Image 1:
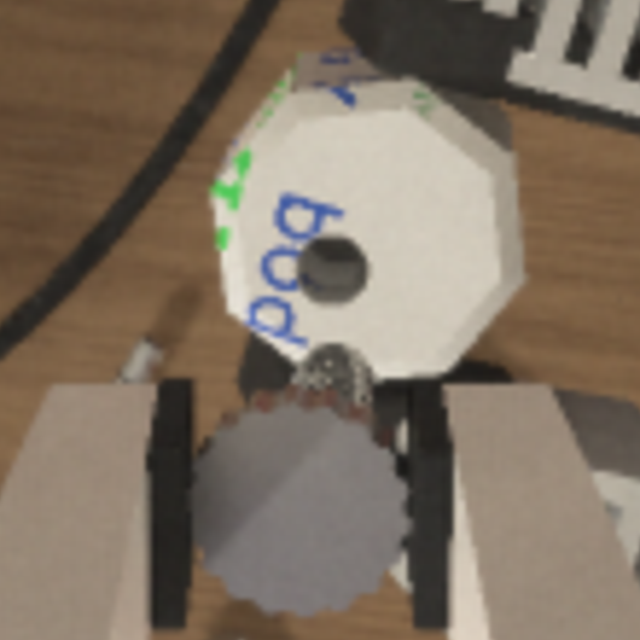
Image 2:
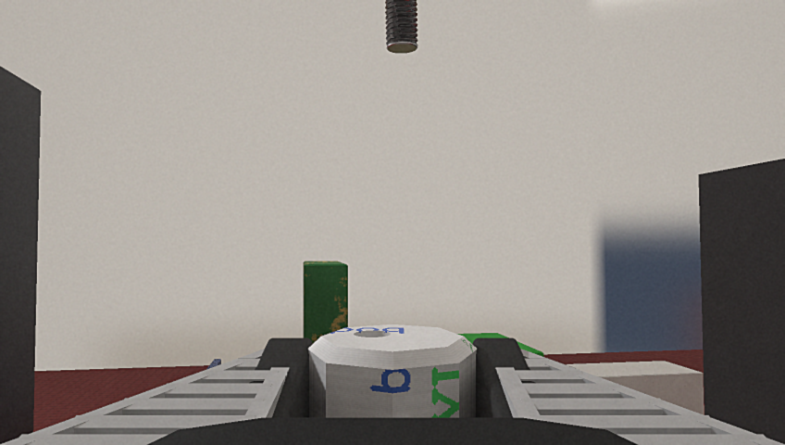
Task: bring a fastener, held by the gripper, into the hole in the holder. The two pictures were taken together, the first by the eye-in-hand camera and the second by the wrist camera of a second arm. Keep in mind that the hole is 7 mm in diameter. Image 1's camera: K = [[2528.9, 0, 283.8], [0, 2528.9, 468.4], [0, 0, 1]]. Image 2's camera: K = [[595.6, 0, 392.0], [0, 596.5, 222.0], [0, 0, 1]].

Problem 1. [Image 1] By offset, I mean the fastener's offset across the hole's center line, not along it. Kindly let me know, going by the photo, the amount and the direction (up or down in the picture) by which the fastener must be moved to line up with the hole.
Down, 5.0 mm

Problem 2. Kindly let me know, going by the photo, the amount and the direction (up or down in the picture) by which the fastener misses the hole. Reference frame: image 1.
Up, 5.0 mm

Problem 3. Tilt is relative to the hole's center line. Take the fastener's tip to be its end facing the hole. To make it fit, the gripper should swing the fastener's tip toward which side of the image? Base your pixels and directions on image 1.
Left

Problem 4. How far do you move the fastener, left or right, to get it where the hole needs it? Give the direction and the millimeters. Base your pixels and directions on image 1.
2.7 mm left

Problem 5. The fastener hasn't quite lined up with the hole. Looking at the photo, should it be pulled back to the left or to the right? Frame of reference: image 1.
It should be pulled back to the left.

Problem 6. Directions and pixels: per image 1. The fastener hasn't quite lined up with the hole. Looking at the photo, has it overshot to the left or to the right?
It has overshot to the right.
